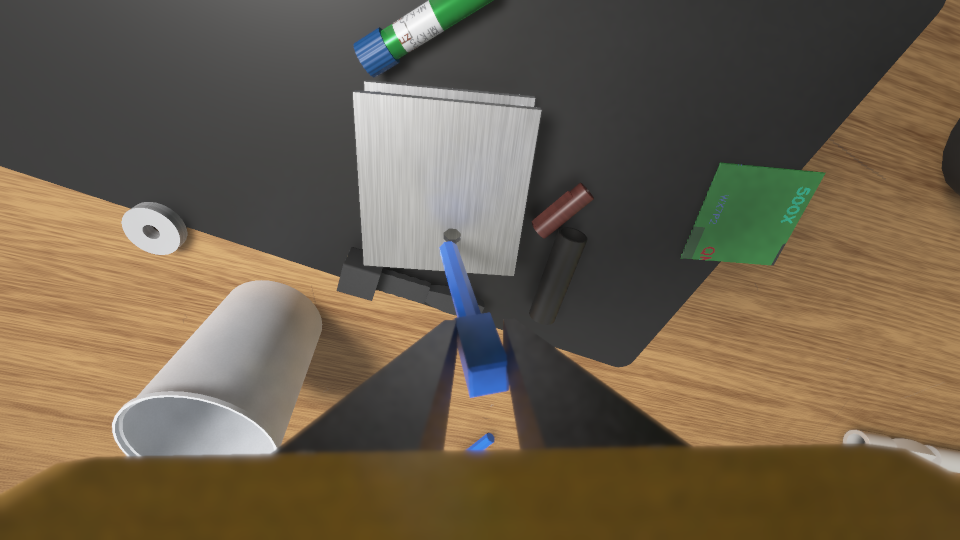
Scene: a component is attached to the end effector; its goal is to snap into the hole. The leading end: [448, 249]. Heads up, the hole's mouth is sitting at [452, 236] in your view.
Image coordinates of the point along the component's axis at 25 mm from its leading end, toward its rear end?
[457, 278]

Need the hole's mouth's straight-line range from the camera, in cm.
19.8 cm

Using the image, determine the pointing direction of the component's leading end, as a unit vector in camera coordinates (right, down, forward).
[-0.20, -0.50, 0.84]

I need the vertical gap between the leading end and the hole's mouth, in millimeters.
10.5

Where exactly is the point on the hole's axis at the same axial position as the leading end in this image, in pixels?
[451, 248]

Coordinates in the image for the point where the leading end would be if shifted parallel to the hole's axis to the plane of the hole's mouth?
[449, 237]

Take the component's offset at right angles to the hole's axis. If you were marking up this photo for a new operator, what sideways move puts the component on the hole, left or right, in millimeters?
Right, 1.2 mm

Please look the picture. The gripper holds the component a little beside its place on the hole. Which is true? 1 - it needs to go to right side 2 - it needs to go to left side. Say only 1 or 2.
1

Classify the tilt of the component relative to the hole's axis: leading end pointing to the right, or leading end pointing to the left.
Left

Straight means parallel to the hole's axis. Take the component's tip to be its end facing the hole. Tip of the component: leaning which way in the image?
Left

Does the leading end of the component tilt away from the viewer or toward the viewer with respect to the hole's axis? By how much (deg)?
4 degrees away

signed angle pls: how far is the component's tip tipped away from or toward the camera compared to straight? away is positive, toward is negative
+4°

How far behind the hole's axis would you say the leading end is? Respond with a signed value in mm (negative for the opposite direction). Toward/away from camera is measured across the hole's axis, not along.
0.6
